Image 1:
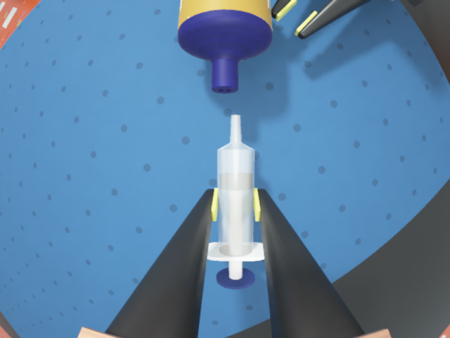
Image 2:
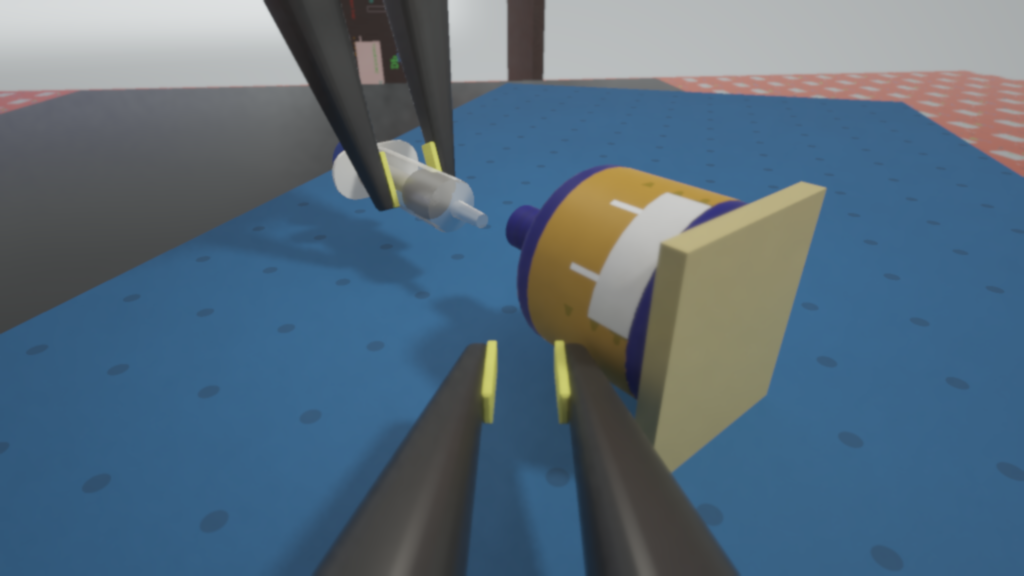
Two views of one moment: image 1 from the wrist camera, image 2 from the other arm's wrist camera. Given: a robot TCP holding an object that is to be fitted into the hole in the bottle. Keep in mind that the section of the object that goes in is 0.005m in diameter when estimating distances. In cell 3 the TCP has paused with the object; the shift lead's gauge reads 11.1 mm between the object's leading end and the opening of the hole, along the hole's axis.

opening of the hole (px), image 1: (224, 90)
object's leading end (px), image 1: (235, 115)
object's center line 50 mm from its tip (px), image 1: (235, 227)
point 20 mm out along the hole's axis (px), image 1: (224, 135)
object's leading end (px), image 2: (482, 221)
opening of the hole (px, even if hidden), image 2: (521, 226)
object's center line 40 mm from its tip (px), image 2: (408, 184)
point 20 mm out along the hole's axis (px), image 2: (477, 205)
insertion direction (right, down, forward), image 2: [0.63, 0.38, -0.68]
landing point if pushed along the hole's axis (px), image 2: (507, 233)
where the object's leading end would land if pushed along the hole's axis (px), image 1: (235, 90)
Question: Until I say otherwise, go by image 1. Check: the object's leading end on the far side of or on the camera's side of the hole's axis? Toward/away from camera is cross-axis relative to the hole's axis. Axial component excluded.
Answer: far side
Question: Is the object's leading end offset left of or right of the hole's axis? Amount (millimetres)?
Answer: right, 4.8 mm
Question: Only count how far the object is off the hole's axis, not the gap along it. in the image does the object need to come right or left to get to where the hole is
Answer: left
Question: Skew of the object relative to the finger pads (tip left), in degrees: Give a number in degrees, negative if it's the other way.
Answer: 0.0
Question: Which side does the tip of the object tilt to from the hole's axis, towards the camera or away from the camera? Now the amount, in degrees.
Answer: 0.0°
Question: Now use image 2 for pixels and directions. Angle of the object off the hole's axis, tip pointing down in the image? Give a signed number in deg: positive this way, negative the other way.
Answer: 0.0
